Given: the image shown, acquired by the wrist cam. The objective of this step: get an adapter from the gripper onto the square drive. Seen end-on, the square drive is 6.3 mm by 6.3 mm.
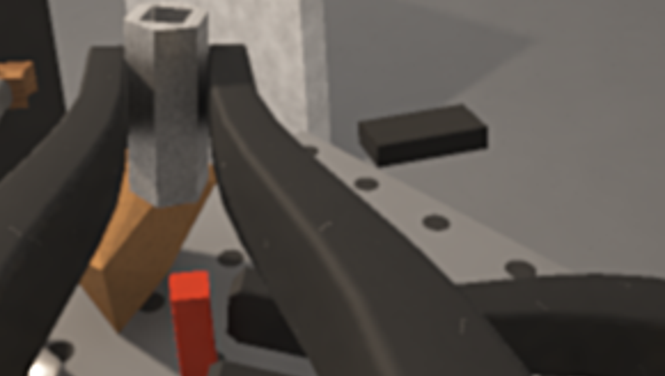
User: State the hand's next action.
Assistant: Swing the adapter's rear end 6° left, pivoting on its lower end. Twist it 17° counterclockwise, as seen from its rear end. Move the adapter 1.2 mm right. Then guide it straight on.
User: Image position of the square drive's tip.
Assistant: (189, 285)
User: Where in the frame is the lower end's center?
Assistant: (169, 186)
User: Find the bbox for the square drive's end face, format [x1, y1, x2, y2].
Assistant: [170, 270, 209, 300]
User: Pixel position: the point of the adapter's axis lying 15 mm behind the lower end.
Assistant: (167, 101)
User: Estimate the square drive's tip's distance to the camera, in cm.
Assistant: 14.4 cm
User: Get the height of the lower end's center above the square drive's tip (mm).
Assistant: 19.2
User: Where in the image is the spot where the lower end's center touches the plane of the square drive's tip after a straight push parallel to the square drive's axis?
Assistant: (181, 286)
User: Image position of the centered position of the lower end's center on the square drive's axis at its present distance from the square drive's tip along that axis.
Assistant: (176, 185)
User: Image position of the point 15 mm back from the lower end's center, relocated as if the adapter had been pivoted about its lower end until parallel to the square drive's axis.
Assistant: (158, 101)
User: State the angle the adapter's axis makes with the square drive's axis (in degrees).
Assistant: 6
